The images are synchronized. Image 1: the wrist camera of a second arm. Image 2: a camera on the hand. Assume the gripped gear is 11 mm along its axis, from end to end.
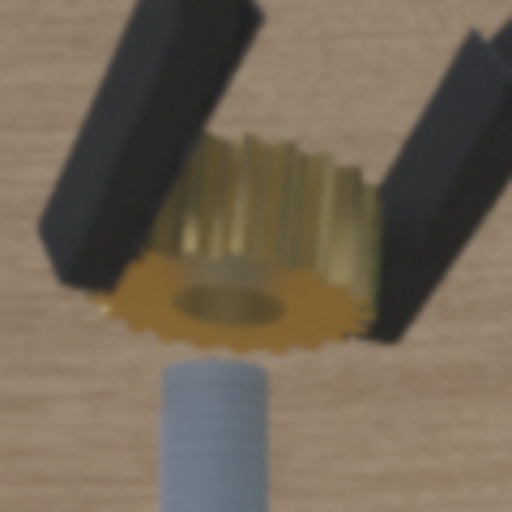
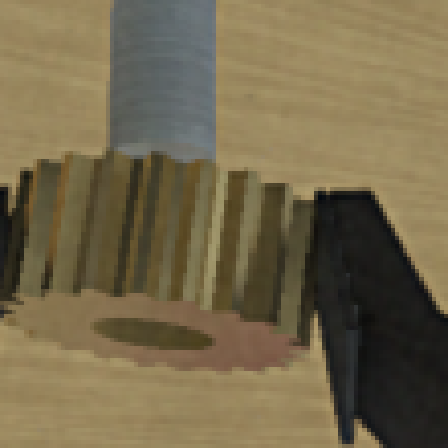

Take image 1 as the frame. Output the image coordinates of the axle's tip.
[214, 373]
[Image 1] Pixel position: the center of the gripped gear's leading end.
[228, 306]
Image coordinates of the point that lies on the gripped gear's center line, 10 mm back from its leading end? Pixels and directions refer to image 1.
[239, 207]
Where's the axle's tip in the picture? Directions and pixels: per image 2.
[161, 158]
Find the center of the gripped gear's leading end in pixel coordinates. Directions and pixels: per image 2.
[170, 204]
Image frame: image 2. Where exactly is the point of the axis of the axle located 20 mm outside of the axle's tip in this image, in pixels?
[157, 381]
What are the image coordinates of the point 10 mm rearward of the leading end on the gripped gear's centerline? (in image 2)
[154, 317]
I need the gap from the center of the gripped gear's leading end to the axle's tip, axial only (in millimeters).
5
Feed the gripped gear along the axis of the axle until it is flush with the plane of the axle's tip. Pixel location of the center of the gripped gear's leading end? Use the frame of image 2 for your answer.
[171, 144]
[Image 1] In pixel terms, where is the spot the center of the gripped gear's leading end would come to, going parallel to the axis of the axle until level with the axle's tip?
[228, 362]
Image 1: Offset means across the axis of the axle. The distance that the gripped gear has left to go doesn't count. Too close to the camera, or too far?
Too close.
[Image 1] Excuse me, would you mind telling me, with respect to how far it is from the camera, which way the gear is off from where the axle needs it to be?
Too near the camera
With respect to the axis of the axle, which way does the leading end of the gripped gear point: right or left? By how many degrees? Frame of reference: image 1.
6.0 degrees left
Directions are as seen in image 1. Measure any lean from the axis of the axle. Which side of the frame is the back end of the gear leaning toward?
Right
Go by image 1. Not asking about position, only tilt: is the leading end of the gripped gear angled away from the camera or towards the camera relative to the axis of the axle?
Towards
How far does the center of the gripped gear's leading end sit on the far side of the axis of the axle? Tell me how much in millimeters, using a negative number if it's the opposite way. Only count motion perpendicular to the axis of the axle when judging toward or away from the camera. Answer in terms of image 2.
-4
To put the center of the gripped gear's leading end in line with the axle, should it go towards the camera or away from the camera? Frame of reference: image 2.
Away
